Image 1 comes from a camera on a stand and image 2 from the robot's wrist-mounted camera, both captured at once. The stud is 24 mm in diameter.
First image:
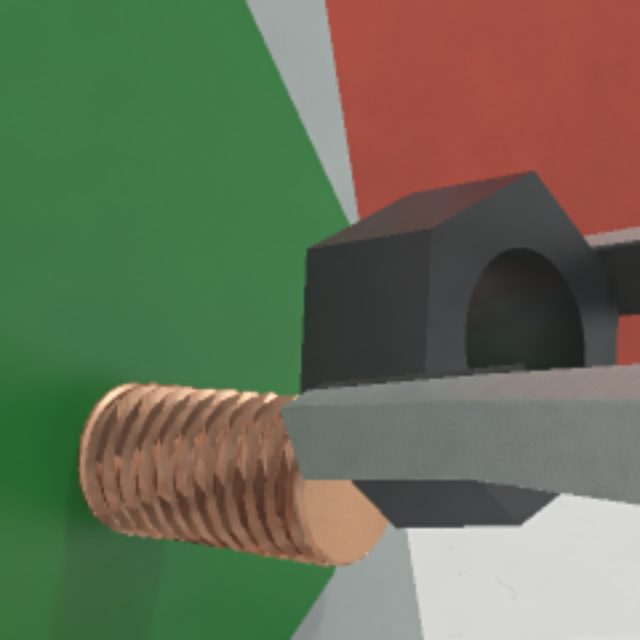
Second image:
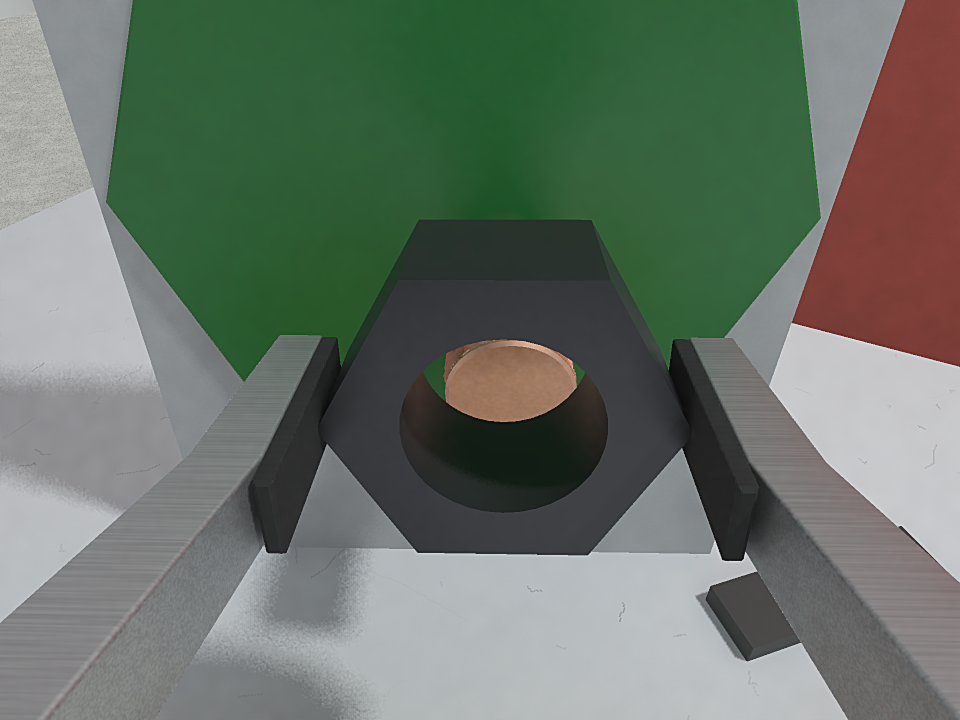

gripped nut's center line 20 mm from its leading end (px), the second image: (503, 430)
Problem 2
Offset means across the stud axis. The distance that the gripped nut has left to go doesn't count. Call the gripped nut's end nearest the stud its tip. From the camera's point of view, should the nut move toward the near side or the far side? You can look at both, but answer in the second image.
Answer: Toward the far side.
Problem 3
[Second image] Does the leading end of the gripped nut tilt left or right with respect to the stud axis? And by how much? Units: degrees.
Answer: right, 1°
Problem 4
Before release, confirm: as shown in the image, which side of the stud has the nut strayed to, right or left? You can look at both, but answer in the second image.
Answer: Left
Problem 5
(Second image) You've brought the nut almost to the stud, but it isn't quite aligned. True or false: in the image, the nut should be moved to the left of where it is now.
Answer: False
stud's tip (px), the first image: (352, 485)
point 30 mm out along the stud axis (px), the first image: (536, 509)
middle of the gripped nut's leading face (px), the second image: (503, 350)
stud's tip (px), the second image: (510, 395)
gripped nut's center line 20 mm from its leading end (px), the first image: (524, 347)
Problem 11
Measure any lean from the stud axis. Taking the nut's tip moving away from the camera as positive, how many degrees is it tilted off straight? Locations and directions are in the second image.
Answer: 9°
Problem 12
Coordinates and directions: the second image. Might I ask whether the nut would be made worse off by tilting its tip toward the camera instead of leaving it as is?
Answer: No
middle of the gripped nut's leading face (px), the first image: (401, 360)
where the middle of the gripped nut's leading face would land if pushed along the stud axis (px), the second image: (501, 297)
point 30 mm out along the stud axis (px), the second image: (517, 534)
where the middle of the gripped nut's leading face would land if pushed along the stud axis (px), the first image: (319, 354)
